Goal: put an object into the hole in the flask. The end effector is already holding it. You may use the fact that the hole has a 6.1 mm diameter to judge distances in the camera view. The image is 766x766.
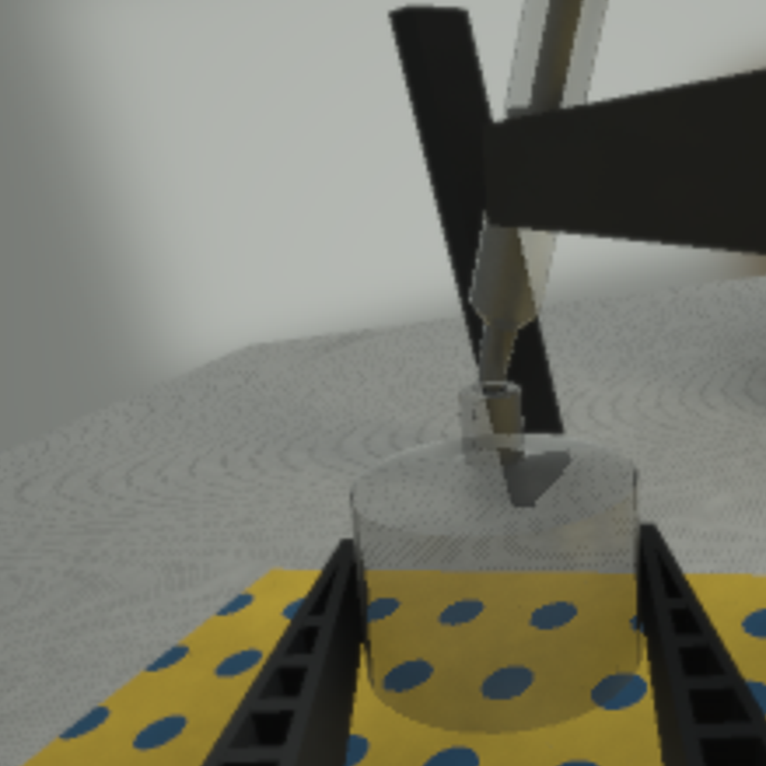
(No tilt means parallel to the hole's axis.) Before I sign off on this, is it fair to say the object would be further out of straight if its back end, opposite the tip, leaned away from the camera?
No
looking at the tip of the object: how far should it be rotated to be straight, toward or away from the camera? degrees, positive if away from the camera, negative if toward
-12°
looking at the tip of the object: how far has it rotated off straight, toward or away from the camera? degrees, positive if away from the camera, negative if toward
+12°
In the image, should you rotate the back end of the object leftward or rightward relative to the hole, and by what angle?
Leftward, 13°
